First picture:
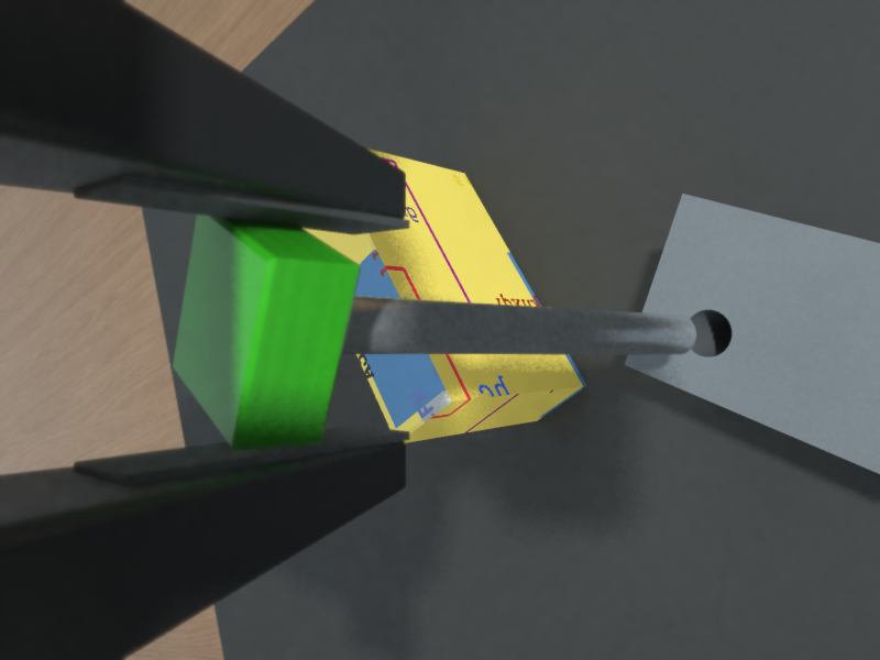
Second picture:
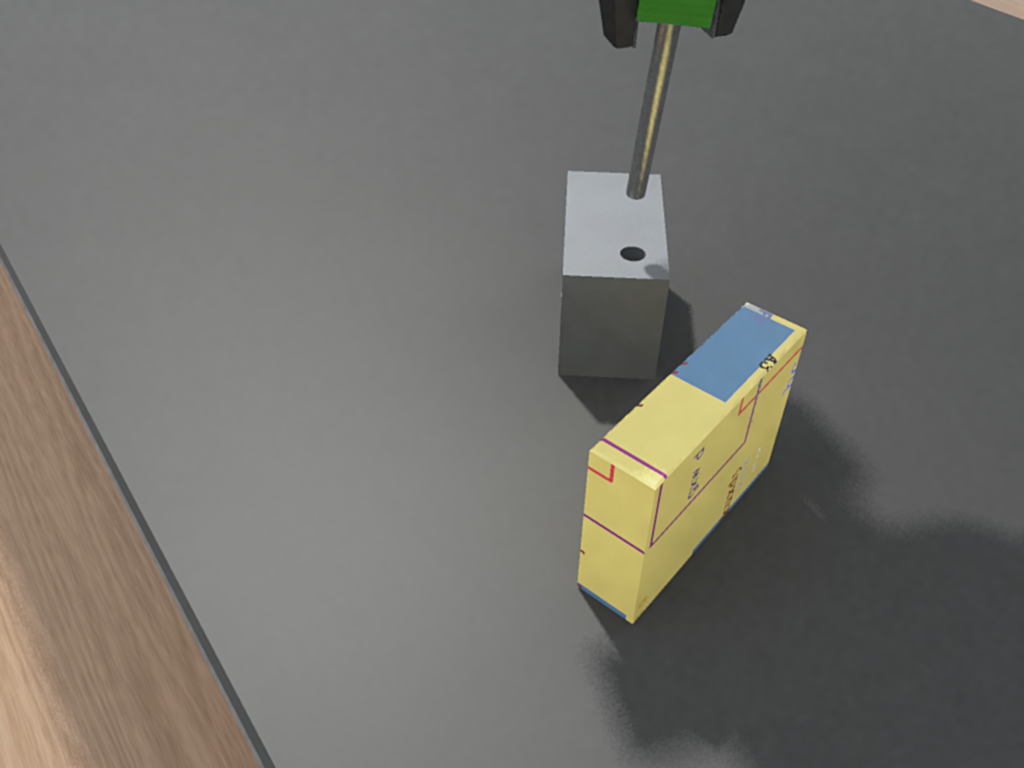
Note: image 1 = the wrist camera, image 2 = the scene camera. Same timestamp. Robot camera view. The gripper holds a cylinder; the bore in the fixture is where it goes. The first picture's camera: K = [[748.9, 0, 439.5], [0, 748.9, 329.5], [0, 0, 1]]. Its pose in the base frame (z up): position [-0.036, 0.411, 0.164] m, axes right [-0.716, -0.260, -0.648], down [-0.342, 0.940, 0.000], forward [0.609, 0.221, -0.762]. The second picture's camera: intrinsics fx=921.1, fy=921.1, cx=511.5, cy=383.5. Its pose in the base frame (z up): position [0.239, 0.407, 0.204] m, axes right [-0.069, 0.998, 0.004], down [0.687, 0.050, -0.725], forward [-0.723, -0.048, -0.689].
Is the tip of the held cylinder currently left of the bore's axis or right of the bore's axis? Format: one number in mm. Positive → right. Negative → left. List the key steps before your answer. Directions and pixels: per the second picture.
Tip at [635, 192], bore at [632, 253]
Gap along the axis ≈ 19.4 mm
Pushed straight in, it lands at [629, 248]
Its miss has a component of 4.0 px left
Scale that way ≈ 3.3 px/mm
Offset = 4.0 / 3.3 = 1.2 mm
Answer: -1.2

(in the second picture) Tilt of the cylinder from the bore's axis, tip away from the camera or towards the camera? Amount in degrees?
Away, 11°

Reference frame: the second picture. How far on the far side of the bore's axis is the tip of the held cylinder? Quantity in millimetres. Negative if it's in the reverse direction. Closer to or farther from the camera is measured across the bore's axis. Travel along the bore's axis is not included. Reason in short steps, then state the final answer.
The second picture: tip at [635, 192], bore at [632, 253]
The first picture: tip at [678, 334], bore at [707, 333]
Let g be the gap along the axis, d the offset away from the second picture's camera, and s the offset to the right in the second picture
s ≈ -1.2 mm
In the second picture it looks 17.5 mm out along the axis: 0.82 g + 0.58 d = 17.5
In the first picture it looks 4.0 mm out along the axis: 0.35 g - 0.84 d + 0.41 s = 4.0
Solving: g = 19.4 mm, d = 2.7 mm
Answer: +2.7

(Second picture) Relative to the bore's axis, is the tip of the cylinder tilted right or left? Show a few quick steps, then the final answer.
Tip at [635, 192]
50 mm back along its center line: [665, 42]
If it were straight, that would be at [654, 21]
The difference has a component of 13.2 px right
At about 4.03 px/mm, that's 13.2 / 4.03 = 3.3 mm
Its back end leans asin(3.3 / 50) = 4° that way, so its tip points left
Answer: Left
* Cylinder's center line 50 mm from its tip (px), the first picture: [390, 326]
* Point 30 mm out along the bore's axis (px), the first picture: [624, 334]
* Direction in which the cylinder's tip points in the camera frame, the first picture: [0.79, 0.02, 0.62]
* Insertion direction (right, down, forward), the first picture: [0.65, 0.00, 0.76]
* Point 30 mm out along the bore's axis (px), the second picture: [642, 165]
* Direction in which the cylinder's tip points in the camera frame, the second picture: [-0.04, 0.57, 0.82]
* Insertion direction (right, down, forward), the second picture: [0.00, 0.72, 0.69]
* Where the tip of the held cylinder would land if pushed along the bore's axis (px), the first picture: [726, 334]
